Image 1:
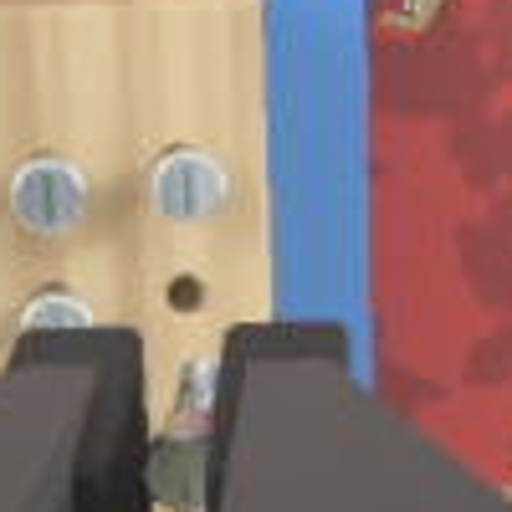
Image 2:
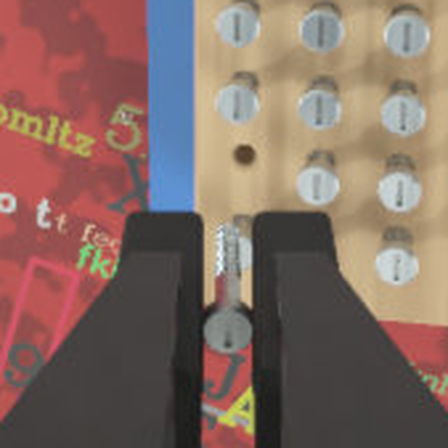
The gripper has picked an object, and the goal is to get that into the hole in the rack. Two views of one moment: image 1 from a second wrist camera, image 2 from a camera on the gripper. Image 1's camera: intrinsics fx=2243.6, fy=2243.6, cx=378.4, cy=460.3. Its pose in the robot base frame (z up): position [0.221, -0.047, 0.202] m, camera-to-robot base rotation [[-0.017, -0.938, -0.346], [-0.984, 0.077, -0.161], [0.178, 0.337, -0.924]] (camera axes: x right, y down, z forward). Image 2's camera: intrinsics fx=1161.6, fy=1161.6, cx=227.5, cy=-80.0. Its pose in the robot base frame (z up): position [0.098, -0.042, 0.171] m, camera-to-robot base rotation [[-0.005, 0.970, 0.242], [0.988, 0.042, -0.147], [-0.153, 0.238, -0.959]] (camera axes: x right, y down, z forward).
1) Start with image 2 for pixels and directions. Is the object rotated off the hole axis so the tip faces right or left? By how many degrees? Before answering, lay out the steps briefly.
Tip at (227, 233)
20 mm back along its center line: (227, 326)
If it were straight, that would be at (199, 325)
The difference has a component of 27.5 px right
At about 9.39 px/mm, that's 27.5 / 9.39 = 2.9 mm
Its rear end leans asin(2.9 / 20) = 8° that way, so its tip points left
Answer: 8° left
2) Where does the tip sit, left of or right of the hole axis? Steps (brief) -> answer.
Tip at (227, 233), hole at (244, 156)
Gap along the axis ≈ 21.6 mm
Pushed straight in, it lands at (251, 157)
Its miss has a component of 7.1 px right
Scale that way ≈ 7.09 px/mm
Offset = 7.1 / 7.09 = 1.0 mm
Answer: right
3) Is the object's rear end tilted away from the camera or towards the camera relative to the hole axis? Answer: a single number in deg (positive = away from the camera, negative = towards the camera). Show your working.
Tip at (227, 233)
20 mm back along its center line: (227, 326)
If it were straight, that would be at (199, 325)
The difference has a component of 7.2 px towards the camera
At about 8.14 px/mm, that's 7.2 / 8.14 = 0.9 mm
Its rear end leans asin(0.9 / 20) = 3° that way, so its tip points away from the camera
Answer: -3
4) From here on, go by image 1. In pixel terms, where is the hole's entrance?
(185, 296)
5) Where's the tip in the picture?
(200, 374)
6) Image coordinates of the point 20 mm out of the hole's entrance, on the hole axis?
(211, 368)
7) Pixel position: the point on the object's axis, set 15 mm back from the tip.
(189, 443)
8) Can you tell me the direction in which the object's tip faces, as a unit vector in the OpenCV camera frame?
[-0.03, -0.35, 0.94]
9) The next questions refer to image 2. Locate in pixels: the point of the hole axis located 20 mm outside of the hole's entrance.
(221, 225)
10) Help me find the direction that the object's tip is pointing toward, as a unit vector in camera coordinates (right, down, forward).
[0.00, -0.24, 0.97]
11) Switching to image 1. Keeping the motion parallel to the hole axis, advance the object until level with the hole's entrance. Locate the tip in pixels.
(173, 296)
